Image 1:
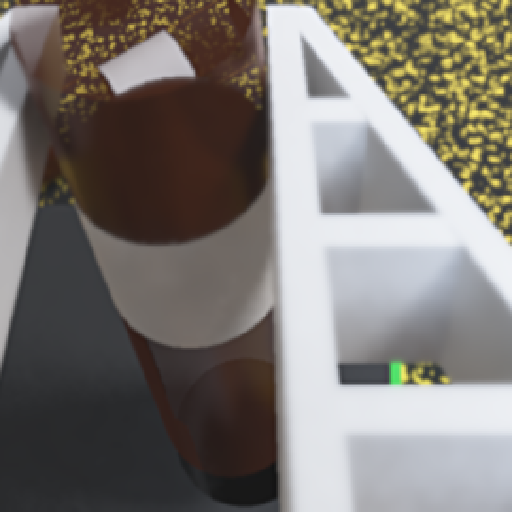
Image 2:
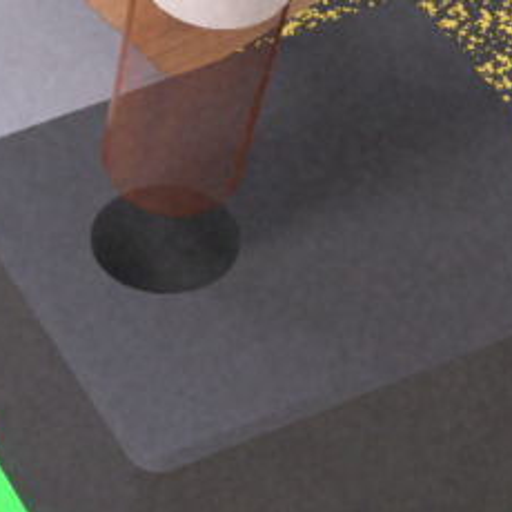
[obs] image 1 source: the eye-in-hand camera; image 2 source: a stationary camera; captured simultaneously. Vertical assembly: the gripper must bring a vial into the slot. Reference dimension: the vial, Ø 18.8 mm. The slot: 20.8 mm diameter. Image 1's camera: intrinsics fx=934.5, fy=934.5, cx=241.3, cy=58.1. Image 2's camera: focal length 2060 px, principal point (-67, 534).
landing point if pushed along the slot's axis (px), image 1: (244, 427)
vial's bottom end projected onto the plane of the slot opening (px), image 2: (166, 239)
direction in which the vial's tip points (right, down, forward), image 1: [0.09, 0.67, 0.73]
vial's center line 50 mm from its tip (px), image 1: (181, 196)
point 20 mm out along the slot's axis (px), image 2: (171, 131)
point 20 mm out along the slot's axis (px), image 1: (230, 400)

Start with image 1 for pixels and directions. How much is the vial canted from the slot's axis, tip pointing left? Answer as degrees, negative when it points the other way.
0
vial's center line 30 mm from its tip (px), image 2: (206, 10)
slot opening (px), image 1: (244, 429)
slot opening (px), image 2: (165, 238)

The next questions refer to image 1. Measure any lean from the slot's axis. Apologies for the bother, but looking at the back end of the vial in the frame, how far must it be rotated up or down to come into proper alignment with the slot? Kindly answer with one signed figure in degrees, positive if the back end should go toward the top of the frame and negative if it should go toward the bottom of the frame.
-11°

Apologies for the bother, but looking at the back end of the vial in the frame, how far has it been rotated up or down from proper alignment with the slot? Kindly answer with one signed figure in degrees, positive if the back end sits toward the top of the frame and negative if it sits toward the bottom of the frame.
+11°
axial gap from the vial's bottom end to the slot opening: 14.6 mm
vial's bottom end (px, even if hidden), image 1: (233, 407)
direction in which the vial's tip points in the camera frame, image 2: [-0.04, 0.44, 0.89]
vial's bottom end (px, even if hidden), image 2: (171, 162)

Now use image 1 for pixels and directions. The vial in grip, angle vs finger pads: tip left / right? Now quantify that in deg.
right, 5°

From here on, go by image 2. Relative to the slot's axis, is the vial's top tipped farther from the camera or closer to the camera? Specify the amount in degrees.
closer, 9°
